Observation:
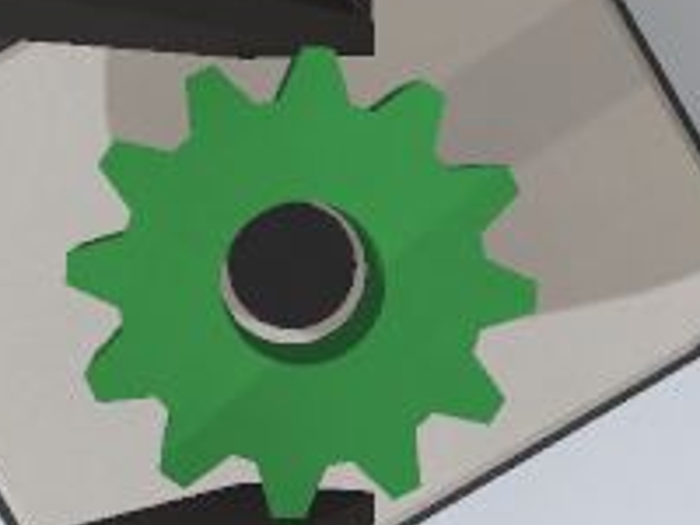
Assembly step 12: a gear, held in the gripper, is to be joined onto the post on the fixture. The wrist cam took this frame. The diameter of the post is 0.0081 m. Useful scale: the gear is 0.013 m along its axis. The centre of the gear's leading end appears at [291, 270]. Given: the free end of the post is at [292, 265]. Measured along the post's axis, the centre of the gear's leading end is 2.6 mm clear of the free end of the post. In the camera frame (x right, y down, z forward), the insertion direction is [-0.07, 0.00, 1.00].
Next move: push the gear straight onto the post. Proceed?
Yes. It's lined up and straight, so slide it straight on.

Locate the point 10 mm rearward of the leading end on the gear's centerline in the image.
[300, 279]

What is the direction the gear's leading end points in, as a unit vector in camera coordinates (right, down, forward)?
[-0.08, 0.00, 1.00]

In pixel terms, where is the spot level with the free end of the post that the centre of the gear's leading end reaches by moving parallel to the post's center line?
[290, 267]
